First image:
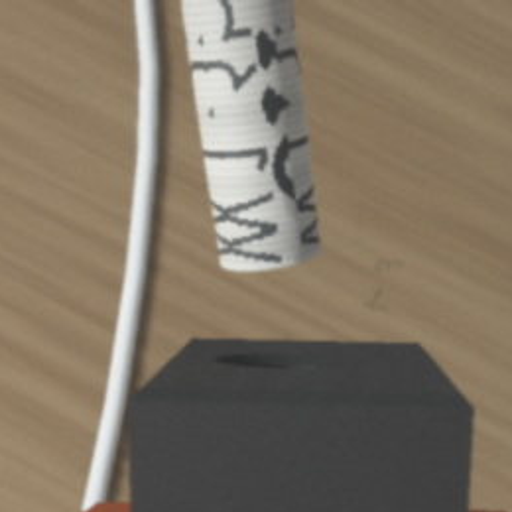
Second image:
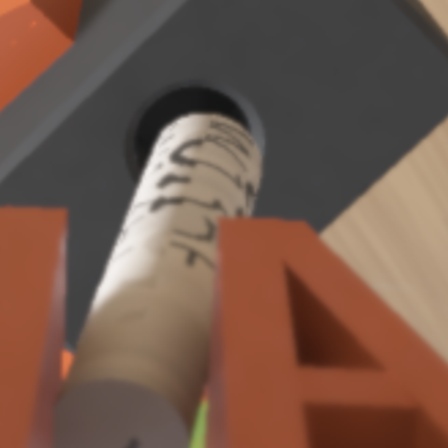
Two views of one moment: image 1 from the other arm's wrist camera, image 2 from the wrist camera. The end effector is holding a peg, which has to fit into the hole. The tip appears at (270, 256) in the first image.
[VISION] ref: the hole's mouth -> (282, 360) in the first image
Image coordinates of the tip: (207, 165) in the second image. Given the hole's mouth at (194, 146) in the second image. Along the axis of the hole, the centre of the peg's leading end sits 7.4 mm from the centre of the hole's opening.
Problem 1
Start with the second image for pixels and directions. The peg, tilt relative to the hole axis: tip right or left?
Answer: right
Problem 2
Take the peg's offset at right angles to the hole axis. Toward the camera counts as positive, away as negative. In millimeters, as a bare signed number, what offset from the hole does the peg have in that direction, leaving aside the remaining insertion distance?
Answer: 1.4
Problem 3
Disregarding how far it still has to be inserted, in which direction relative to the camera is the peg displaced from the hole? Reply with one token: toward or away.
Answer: toward
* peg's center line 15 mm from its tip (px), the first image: (241, 39)
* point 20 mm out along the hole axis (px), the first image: (287, 74)
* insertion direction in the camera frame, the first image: [-0.02, 0.96, 0.27]
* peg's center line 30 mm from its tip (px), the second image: (136, 382)
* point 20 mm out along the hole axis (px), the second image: (230, 258)
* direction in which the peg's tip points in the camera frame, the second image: [0.15, -0.46, 0.88]
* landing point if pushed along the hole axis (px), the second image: (194, 128)
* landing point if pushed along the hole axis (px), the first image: (269, 358)
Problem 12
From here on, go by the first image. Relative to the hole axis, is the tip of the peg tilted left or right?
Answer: right
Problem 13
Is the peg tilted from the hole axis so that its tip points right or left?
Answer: right
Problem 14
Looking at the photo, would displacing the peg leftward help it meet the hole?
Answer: No
